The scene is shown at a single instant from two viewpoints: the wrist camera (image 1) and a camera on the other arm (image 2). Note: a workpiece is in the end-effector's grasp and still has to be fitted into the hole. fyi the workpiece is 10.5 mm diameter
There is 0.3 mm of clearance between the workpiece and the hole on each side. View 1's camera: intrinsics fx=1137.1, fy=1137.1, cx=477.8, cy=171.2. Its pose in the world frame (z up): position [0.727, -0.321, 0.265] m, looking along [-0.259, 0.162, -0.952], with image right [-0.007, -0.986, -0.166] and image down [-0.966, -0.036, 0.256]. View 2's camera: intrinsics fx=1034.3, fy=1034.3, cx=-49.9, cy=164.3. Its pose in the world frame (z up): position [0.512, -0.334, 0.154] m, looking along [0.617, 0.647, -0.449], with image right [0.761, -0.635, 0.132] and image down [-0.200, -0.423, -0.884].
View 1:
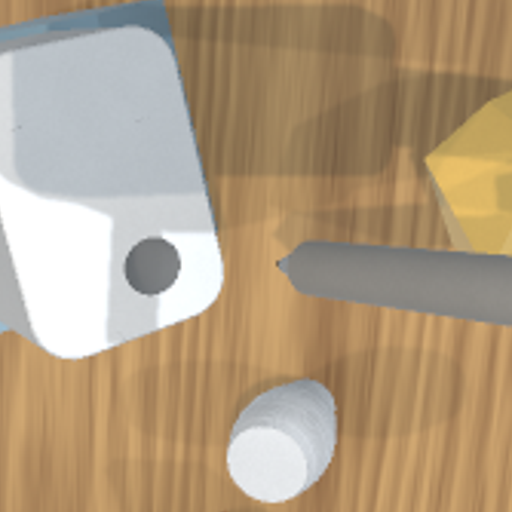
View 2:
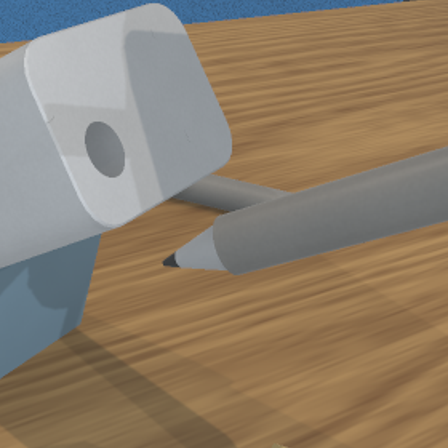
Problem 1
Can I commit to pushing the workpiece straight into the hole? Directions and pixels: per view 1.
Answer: Not yet. Swing the workpiece's back end 4.9° down in the image, pivoting on its leading end. Move the workpiece 8.2 mm down in the image and 22.0 mm closer to the camera. Then guide it straight in.
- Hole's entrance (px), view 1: (152, 266)
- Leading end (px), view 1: (278, 263)
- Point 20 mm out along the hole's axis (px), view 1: (196, 282)
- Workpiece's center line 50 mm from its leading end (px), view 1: (424, 280)
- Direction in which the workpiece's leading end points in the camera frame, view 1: [-0.62, 0.01, 0.78]
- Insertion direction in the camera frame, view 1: [-0.61, -0.08, 0.79]
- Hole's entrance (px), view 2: (105, 149)
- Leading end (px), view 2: (164, 263)
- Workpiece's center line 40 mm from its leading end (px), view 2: (383, 201)
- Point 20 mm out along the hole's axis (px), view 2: (191, 112)
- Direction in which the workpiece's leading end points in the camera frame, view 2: [-0.71, 0.30, 0.64]
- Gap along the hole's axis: 6.1 mm
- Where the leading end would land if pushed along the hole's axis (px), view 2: (137, 271)
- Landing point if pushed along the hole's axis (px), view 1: (264, 259)

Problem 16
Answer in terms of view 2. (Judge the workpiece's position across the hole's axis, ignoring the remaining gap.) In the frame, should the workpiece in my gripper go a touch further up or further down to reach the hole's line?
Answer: up

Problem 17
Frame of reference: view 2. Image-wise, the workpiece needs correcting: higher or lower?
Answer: Higher
